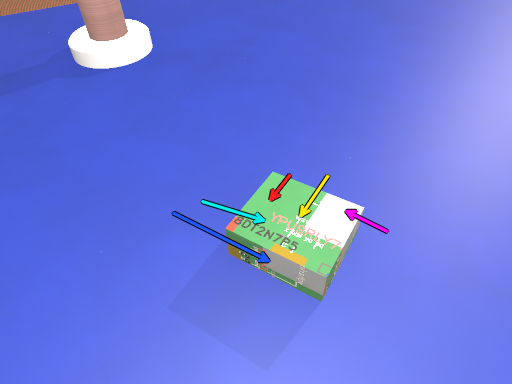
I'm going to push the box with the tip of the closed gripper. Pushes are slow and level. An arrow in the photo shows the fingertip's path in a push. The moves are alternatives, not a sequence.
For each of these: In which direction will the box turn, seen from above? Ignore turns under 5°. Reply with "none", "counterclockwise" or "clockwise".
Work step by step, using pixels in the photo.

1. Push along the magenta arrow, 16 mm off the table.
Center of mass: [295, 231]
Path: [386, 231] to [346, 211]
Looking along the push, its line passes 29 mm right of the center of mass.
Pushing on the right turns it counterclockwise.
Answer: counterclockwise

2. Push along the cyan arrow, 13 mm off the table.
Center of mass: [295, 231]
Path: [202, 201] to [263, 220]
Looking along the push, its line passes 1 mm left of the center of mass.
That leaves almost no lever to turn it.
Answer: none
